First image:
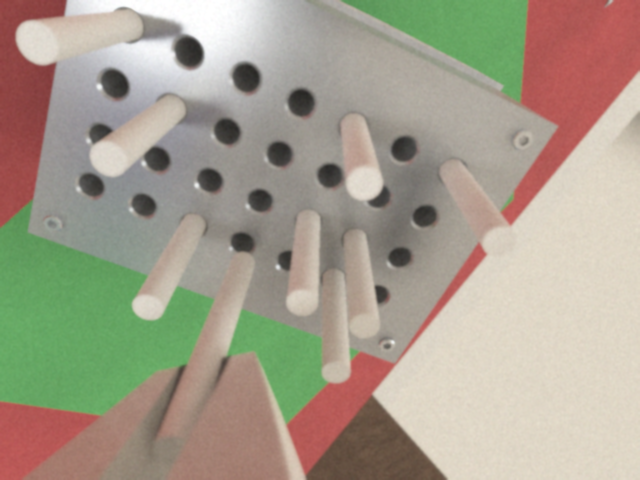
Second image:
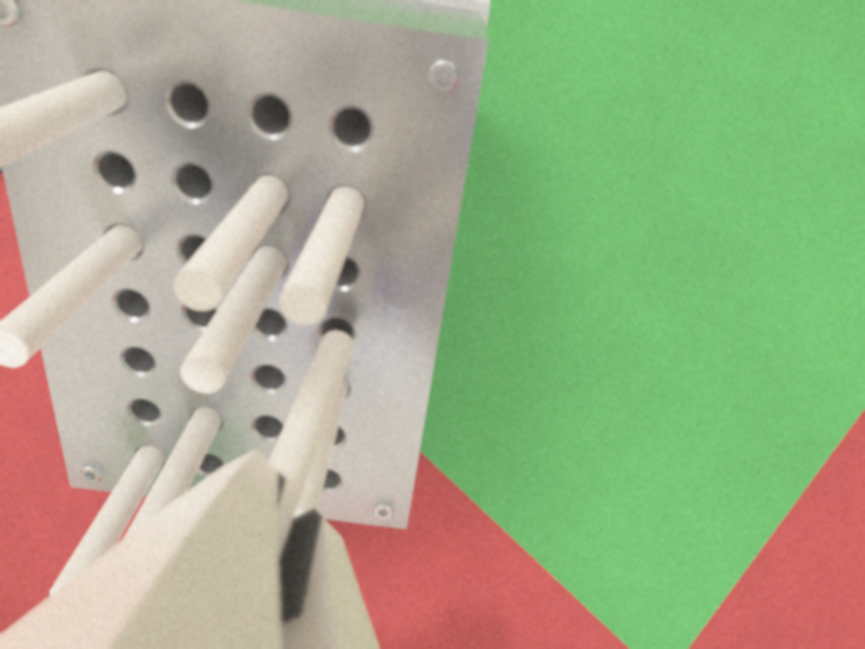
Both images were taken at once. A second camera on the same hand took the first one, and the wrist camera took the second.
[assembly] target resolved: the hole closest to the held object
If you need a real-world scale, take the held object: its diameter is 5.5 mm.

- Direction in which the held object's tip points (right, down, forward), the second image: [0.10, -0.54, 0.84]
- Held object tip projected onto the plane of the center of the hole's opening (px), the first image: (247, 250)
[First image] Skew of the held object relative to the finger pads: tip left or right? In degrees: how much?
Left, 1 degree
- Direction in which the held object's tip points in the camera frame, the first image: [0.02, -0.41, 0.91]
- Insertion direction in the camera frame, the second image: [0.04, -0.51, 0.86]
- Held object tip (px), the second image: (337, 344)
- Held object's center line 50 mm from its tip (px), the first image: (181, 430)
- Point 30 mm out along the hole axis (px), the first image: (216, 321)
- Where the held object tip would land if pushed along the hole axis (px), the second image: (343, 326)
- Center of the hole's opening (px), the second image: (336, 333)
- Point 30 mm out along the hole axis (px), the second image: (300, 447)
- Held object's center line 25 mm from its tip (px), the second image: (297, 446)
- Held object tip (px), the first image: (243, 262)
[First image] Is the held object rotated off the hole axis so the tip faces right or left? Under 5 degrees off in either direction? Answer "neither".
neither
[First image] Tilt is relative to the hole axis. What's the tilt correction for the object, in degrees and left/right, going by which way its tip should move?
2° left
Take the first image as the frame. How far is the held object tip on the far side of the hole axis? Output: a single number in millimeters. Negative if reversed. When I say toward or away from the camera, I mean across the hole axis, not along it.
1
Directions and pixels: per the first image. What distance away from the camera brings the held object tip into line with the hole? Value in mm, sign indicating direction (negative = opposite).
-1
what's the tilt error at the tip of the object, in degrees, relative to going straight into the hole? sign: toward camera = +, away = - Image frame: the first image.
-3°
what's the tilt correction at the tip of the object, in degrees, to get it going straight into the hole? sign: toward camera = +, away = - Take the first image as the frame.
+3°
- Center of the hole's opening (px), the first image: (241, 244)
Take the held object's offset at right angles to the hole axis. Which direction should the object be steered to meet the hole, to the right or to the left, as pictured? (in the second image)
It should be steered to the left.
